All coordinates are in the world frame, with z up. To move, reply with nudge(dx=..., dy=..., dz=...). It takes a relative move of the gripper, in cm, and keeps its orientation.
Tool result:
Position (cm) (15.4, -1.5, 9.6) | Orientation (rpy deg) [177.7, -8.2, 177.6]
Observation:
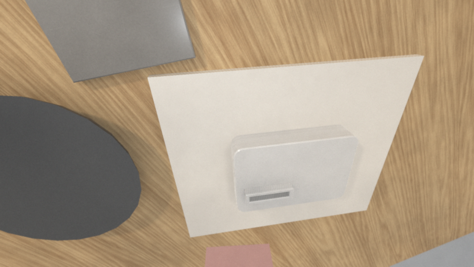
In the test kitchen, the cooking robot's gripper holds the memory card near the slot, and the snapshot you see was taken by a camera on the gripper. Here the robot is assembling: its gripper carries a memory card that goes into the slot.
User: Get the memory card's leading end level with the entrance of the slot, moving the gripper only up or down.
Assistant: nudge(dx=0.0, dy=0.0, dz=-4.5)
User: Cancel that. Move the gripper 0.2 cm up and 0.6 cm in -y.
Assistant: nudge(dx=0.0, dy=-0.6, dz=0.2)
